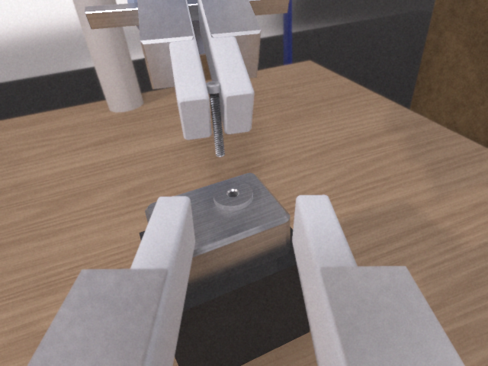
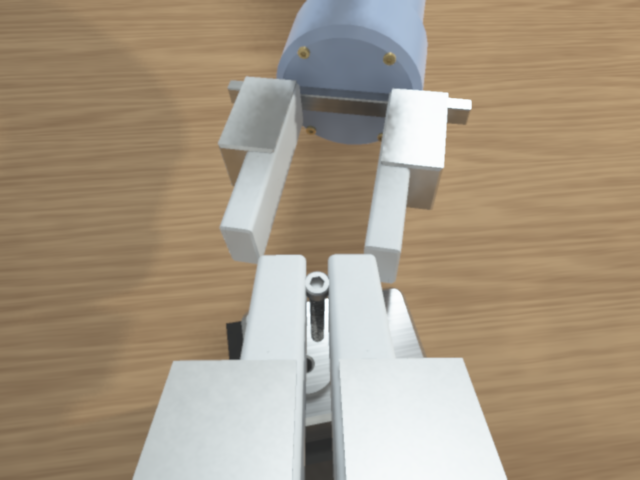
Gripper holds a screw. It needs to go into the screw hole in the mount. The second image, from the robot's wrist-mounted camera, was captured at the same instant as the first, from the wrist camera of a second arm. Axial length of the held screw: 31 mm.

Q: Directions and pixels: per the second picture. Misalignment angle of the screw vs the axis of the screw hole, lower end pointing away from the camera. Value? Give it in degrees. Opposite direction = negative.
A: +2
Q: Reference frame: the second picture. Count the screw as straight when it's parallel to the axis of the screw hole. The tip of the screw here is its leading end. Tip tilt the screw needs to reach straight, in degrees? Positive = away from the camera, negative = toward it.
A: -2°
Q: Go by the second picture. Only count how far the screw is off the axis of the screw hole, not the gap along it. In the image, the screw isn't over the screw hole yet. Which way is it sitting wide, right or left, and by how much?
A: Right, 3.2 mm
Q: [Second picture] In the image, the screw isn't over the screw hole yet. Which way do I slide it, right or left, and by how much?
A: Left, 3.2 mm
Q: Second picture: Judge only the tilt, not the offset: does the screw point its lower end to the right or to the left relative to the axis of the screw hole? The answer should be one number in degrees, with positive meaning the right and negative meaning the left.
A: +2
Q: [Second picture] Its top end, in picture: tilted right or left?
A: left
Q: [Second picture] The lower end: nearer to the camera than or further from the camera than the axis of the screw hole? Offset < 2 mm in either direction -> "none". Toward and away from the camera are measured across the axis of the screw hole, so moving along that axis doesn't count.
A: none
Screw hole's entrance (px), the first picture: [233, 193]
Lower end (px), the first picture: [220, 155]
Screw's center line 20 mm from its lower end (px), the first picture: [215, 110]
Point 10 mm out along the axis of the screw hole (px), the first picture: [230, 175]
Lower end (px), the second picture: [317, 336]
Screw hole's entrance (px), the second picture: [305, 364]
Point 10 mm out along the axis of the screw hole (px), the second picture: [305, 351]
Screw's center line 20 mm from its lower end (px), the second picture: [317, 304]
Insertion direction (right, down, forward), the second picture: [-0.04, 0.60, 0.80]
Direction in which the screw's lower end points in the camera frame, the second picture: [0.00, 0.57, 0.82]
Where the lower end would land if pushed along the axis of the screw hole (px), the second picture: [315, 365]
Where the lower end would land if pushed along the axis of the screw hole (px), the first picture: [226, 193]
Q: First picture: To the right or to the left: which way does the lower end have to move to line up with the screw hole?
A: Right
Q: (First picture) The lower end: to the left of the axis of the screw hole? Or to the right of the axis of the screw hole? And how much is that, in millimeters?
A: 3.2 mm left
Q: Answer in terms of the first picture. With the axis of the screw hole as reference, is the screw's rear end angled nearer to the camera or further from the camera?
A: Further
